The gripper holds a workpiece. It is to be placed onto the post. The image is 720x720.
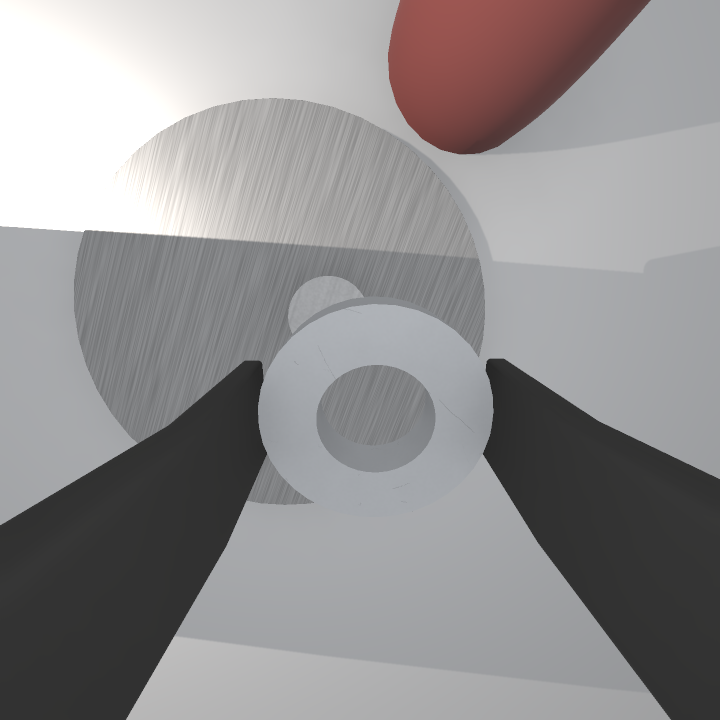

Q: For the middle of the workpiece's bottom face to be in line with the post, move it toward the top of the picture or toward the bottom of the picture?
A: up

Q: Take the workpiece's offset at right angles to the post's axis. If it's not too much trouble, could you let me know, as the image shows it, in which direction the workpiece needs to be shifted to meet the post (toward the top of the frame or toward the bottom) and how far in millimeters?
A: Toward the top of the frame, 18 mm

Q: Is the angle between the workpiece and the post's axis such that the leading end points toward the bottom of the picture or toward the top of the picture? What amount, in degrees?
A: 5.5° up
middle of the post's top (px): x=328, y=317
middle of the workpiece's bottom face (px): x=373, y=399
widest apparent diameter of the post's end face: 81 px
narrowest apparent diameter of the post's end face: 80 px
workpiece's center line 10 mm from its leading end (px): x=375, y=418
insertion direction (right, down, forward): [-0.11, -0.21, 0.97]
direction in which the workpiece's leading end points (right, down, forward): [-0.01, -0.30, 0.95]

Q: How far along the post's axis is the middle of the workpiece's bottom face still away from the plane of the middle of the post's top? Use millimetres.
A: Can't tell exactly when looking along the axis: about 21 to 33 mm. A side view would help.
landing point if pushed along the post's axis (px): x=361, y=374
